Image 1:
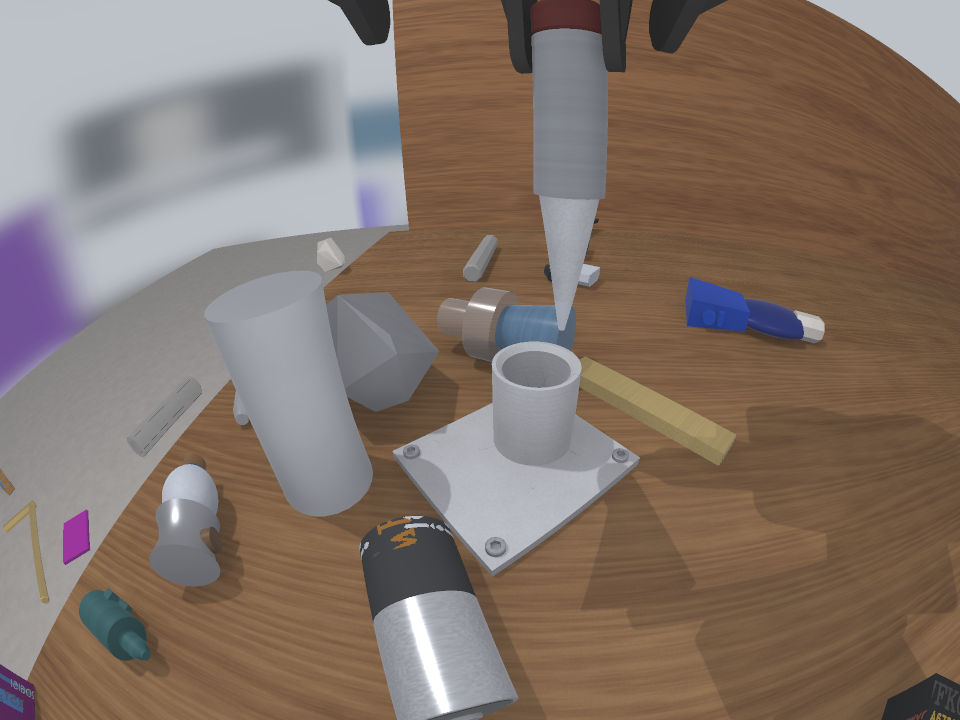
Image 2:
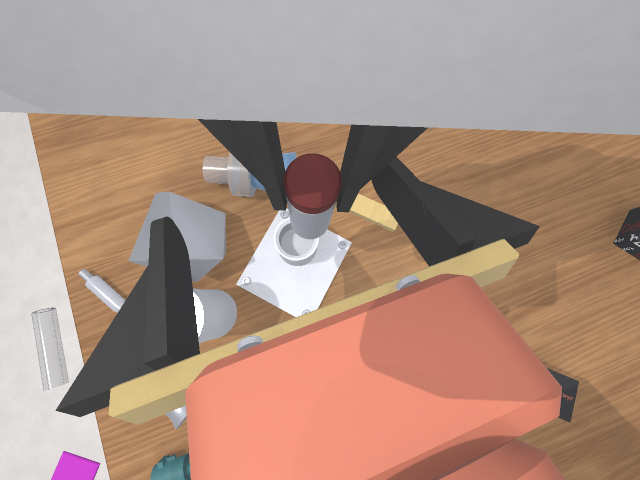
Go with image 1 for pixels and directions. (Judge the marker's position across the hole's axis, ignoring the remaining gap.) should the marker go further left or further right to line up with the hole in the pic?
further left
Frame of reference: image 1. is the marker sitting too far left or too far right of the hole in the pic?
too far right
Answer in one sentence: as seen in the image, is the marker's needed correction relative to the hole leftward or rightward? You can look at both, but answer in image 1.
Its needed correction is leftward.
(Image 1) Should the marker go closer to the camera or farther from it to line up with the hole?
Farther
